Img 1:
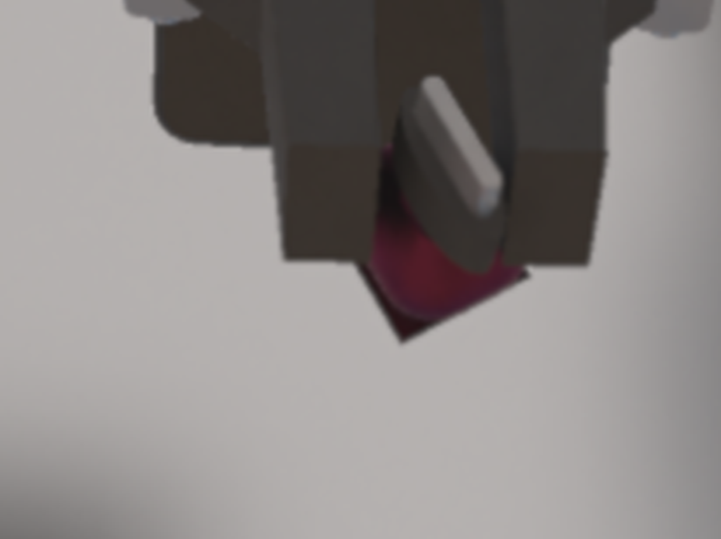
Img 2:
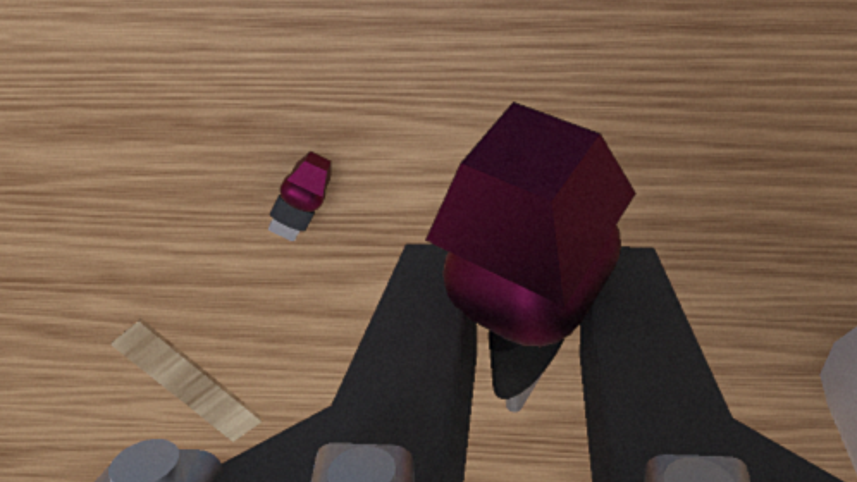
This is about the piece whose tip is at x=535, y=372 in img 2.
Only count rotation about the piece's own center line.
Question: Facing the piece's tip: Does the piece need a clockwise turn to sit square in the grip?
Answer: Yes

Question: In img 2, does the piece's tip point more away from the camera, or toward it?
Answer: Away

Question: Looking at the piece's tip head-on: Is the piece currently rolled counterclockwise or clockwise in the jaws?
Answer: Counterclockwise
